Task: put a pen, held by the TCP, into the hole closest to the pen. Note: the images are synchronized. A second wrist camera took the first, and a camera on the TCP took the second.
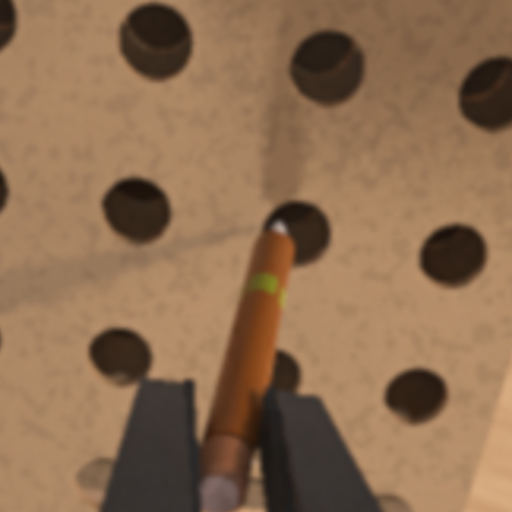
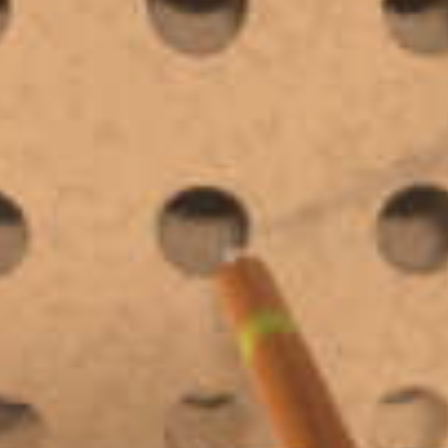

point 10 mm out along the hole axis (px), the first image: [298, 254]
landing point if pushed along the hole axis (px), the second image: [230, 247]
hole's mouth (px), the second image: [203, 232]
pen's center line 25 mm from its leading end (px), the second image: [259, 313]
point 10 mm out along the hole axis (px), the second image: [205, 257]
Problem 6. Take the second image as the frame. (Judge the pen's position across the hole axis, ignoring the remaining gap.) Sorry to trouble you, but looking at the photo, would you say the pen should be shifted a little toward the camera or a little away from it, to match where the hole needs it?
toward
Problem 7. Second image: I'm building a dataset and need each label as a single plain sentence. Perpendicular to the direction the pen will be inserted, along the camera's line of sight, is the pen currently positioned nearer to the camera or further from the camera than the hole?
It is positioned further from the camera.
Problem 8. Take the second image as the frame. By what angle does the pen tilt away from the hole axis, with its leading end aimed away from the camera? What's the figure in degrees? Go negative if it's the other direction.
1
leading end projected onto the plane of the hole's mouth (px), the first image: [278, 221]
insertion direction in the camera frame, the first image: [0.00, -0.55, 0.83]
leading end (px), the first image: [279, 223]
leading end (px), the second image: [231, 250]
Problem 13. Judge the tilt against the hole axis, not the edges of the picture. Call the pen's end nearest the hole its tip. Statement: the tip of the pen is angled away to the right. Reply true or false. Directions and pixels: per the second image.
false
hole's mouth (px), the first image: [296, 234]
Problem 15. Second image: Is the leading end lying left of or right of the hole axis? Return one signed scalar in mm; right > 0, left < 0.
3.8
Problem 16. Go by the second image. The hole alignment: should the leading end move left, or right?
left
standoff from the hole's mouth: 1.3 mm
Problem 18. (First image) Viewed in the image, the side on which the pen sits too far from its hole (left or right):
Left
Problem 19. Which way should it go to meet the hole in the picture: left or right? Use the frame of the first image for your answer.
Right
